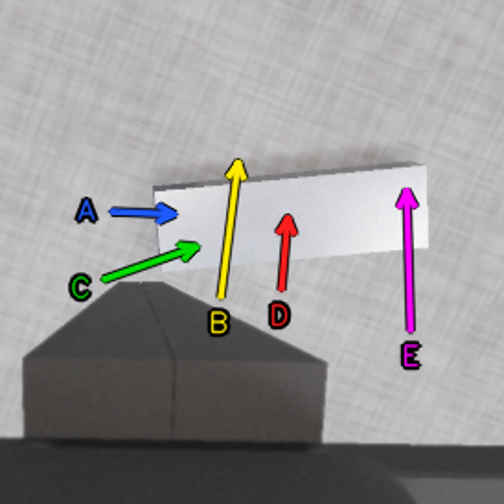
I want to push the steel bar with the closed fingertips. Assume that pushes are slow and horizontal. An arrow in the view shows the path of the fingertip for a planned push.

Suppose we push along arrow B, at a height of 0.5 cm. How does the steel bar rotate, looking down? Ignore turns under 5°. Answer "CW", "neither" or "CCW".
CW
